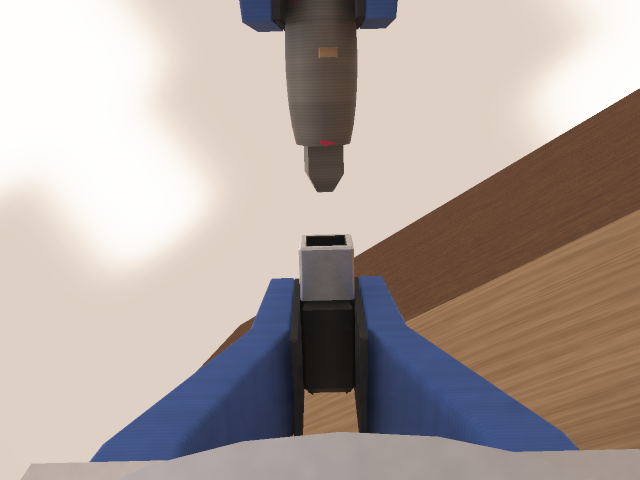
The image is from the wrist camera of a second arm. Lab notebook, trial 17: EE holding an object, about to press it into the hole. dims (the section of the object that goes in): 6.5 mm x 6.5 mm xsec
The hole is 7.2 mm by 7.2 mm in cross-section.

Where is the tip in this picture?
(324, 190)
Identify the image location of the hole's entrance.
(325, 240)
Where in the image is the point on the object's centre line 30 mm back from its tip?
(320, 23)
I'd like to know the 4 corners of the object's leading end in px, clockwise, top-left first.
(315, 189), (330, 189), (333, 191), (317, 192)
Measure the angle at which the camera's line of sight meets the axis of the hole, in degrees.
75°
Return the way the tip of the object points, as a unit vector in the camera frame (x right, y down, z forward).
[0.02, 0.97, 0.26]
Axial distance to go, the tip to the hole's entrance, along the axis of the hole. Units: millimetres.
8.6 mm
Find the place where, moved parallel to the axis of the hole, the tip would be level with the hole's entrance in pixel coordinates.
(325, 234)
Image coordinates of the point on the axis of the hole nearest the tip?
(324, 194)
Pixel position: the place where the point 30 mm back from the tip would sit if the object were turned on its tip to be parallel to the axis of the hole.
(320, 23)
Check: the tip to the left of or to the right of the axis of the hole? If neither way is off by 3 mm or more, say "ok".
ok
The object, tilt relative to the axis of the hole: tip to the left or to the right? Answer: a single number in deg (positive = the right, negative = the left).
0
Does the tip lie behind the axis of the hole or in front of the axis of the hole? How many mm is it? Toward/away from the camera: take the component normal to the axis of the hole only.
behind, 4.2 mm
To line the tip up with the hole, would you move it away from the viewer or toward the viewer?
toward
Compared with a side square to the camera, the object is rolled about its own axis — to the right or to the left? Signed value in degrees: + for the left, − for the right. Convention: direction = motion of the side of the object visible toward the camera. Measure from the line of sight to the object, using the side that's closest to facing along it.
-8
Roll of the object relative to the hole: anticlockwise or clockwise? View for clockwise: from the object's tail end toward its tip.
anticlockwise
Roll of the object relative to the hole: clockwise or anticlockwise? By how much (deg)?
anticlockwise, 8°
